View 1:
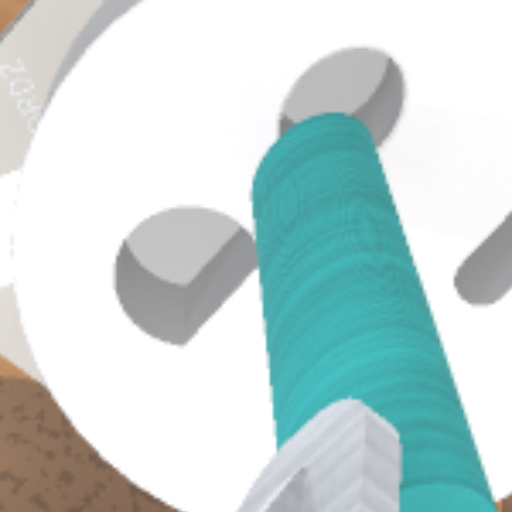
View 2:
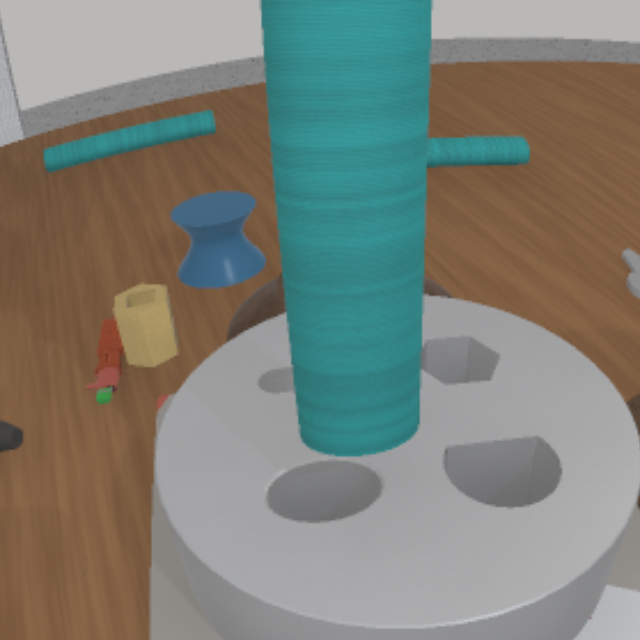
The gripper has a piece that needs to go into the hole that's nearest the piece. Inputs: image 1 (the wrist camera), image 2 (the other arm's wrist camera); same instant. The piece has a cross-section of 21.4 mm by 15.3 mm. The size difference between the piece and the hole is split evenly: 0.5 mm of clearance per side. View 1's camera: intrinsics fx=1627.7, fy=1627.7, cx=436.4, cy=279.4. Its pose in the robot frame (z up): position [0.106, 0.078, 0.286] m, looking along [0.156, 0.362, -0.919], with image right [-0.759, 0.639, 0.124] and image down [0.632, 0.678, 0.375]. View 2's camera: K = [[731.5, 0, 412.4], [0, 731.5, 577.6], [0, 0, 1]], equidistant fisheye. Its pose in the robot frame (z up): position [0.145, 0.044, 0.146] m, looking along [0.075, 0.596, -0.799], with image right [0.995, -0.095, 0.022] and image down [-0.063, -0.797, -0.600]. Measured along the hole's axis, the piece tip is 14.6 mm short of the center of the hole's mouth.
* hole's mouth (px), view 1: x=342, y=112
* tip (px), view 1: x=313, y=175
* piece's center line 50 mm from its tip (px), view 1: x=342, y=314
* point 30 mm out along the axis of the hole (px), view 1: x=357, y=174
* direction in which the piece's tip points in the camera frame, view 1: [-0.14, -0.39, 0.91]
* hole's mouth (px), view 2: x=323, y=487
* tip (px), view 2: x=359, y=427
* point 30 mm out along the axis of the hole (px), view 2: x=312, y=361
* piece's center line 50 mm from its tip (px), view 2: x=350, y=157
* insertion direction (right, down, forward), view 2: [-0.02, 0.60, 0.80]
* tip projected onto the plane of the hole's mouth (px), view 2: x=362, y=484
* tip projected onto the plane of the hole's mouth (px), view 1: x=308, y=145

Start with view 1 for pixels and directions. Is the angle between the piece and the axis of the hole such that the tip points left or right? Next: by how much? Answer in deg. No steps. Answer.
left, 1 degree

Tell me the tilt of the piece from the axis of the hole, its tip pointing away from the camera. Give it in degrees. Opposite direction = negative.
-1

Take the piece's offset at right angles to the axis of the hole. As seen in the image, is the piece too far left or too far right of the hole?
Too far left

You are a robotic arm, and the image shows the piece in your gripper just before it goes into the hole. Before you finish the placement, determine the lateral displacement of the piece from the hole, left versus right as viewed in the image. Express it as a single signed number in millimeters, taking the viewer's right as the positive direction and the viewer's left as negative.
-6.2 mm

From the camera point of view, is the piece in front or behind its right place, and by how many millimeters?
Behind, 4.1 mm

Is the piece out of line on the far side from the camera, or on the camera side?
On the far side from the camera, 4.1 mm.
